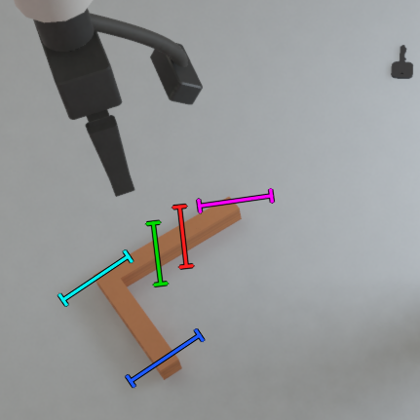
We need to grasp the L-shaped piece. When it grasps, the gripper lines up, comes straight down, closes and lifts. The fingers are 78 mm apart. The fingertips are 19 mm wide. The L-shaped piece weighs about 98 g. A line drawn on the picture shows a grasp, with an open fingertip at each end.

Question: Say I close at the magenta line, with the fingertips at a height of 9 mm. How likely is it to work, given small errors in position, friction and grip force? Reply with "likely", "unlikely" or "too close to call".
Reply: unlikely
